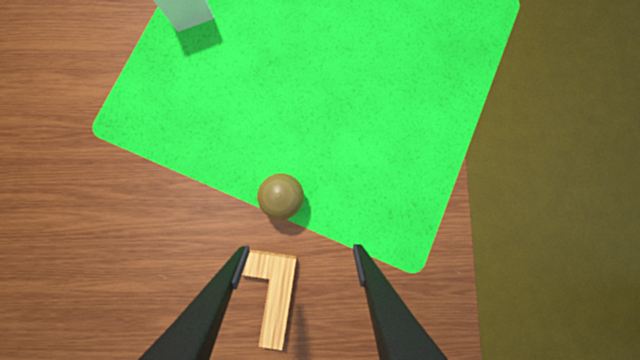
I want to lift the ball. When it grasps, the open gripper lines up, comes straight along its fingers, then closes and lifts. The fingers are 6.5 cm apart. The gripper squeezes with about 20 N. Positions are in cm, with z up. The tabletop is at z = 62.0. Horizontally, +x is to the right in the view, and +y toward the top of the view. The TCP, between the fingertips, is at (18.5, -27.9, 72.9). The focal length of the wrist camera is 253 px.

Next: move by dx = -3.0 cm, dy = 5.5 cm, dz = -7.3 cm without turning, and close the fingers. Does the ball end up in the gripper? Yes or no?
No

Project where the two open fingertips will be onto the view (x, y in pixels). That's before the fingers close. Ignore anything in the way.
(240, 176) and (309, 175)

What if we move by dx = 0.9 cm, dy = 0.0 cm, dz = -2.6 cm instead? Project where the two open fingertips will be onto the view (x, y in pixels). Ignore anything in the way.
(271, 243) and (360, 241)

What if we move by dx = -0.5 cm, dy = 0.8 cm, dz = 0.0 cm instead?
(242, 236) and (345, 234)
